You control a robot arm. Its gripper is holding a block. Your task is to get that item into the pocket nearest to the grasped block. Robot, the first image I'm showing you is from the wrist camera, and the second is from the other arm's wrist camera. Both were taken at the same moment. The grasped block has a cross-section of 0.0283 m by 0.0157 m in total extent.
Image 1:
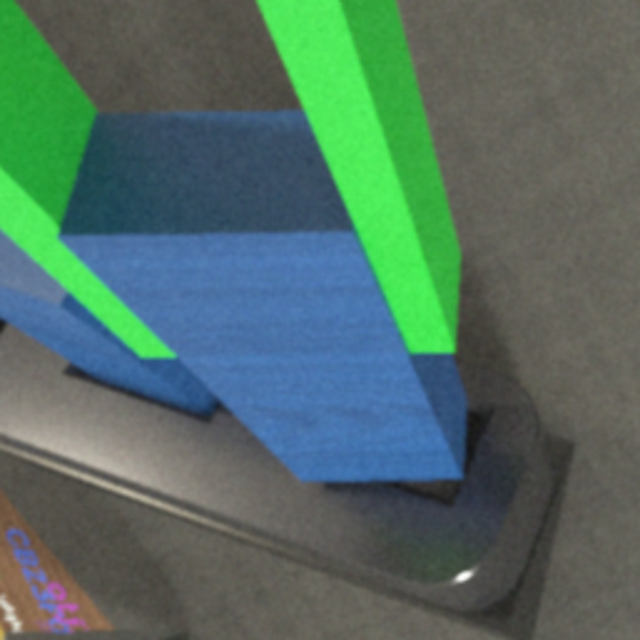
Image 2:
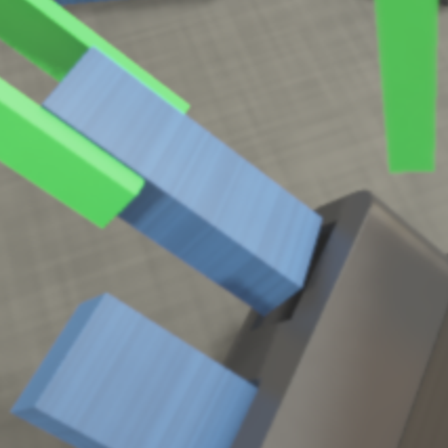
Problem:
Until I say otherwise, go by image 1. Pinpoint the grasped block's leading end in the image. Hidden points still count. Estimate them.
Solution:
(386,439)
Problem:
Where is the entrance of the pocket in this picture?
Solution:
(392,429)
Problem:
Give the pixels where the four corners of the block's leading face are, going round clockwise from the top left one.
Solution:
(313,401), (467,398), (462,479), (302,482)
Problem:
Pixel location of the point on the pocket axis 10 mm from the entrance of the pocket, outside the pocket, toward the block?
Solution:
(377,411)
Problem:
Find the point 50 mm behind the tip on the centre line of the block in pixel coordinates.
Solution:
(297,295)
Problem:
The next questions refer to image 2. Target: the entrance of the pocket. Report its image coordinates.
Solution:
(294,274)
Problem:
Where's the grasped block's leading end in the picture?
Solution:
(294,265)
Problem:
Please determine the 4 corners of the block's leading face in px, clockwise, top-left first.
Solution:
(287,246), (322,218), (301,287), (264,316)
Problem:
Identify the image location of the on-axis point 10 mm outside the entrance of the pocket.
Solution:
(266,254)
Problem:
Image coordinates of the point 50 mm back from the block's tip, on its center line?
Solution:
(138,154)
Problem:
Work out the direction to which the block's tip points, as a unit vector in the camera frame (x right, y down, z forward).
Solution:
[0.71, 0.59, 0.38]
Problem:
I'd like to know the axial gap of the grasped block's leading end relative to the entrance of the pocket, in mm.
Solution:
2 mm
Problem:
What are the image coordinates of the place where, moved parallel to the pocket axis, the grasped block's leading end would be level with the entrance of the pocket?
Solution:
(300,270)
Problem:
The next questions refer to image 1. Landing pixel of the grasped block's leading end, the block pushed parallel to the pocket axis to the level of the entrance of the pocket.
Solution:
(390,443)
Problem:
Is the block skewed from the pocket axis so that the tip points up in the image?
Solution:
no
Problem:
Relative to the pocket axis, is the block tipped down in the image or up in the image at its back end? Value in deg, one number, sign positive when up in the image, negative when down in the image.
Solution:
3.2
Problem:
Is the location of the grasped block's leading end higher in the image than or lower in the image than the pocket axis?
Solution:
lower
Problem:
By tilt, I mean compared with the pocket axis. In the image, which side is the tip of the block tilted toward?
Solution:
Left
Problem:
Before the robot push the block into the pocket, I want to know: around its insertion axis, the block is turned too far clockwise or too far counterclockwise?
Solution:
Too far counterclockwise
